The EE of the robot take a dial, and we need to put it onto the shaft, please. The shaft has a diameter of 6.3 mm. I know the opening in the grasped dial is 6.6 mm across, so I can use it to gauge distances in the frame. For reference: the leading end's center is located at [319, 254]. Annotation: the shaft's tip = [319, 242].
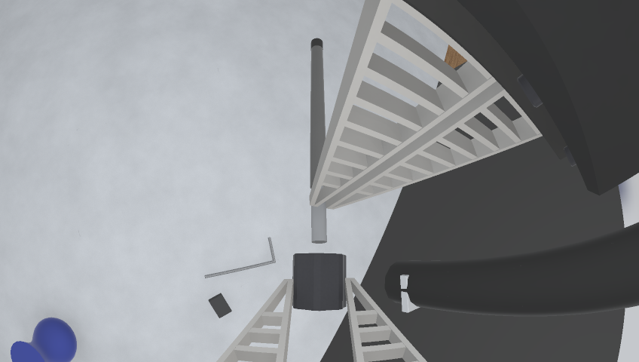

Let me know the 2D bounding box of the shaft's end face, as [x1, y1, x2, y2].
[311, 240, 326, 243]

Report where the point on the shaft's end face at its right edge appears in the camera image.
[326, 241]

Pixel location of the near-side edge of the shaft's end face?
[319, 240]

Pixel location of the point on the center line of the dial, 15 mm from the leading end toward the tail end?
[318, 292]

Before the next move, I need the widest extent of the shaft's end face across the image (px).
15

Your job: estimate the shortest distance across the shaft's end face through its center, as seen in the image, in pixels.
3

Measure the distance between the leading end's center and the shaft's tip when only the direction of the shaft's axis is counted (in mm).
6

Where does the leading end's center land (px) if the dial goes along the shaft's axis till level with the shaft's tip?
[319, 241]

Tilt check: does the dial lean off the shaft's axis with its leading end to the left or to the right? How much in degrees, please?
1° right

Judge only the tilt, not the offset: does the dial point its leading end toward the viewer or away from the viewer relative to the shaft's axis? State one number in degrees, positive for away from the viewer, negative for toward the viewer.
-6
